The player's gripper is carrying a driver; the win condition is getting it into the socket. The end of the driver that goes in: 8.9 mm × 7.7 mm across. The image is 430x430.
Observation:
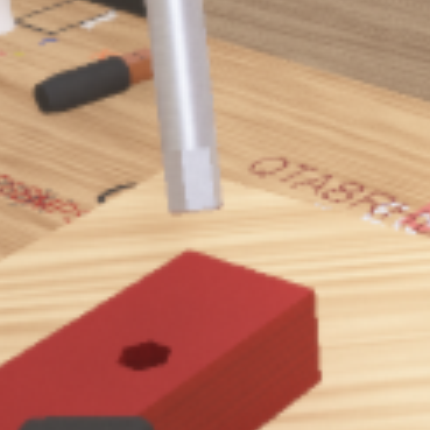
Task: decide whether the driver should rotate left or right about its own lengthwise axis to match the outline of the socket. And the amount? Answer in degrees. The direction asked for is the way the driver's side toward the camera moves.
Unclear from this view: somewhere between 4 degrees left and 25 degrees right. I'd look again from closer, or from another side.

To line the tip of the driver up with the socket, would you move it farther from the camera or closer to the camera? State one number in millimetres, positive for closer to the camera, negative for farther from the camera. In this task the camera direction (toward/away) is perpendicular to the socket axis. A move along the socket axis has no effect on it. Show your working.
Tip at (196, 211), socket at (144, 355)
Gap along the axis ≈ 28.0 mm
Pushed straight in, it lands at (211, 361)
Its miss has a component of 14.5 px closer to the camera
Scale that way ≈ 3.13 px/mm
Offset = 14.5 / 3.13 = 4.6 mm
Answer: -4.6

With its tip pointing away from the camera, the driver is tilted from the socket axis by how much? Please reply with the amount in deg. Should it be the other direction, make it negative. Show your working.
If it were straight, the driver would be seen about 64° from end-on
It's seen about 87° from end-on
Its tail end leans 87 - 64 = 23° farther from the camera, so its tip points closer to the camera
Answer: -23
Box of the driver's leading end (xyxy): [173, 209, 218, 214]
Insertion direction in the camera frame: [0.03, 0.90, 0.42]
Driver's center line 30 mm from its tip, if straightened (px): (178, 34)
